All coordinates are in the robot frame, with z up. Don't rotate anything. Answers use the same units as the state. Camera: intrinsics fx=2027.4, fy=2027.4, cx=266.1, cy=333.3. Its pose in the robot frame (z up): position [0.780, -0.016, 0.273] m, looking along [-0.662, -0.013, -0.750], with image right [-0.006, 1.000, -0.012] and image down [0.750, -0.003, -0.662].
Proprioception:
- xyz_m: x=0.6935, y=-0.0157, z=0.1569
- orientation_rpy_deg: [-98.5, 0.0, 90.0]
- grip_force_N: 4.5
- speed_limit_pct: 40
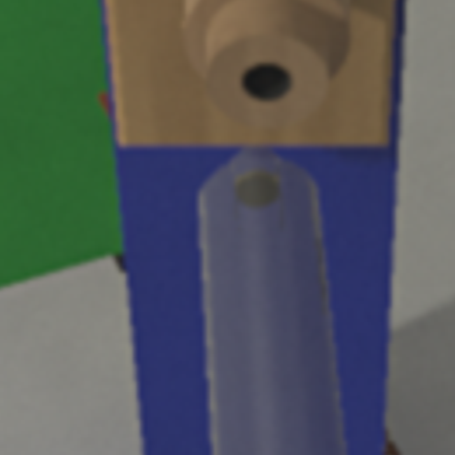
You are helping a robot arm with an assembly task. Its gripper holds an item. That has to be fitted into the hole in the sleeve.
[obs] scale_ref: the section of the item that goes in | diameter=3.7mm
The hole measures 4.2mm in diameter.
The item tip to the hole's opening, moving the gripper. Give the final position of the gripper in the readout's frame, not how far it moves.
x=0.6853, y=-0.0148, z=0.1582
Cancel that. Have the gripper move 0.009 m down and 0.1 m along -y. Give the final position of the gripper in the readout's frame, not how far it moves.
x=0.6935, y=-0.1157, z=0.1479
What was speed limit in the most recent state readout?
40%
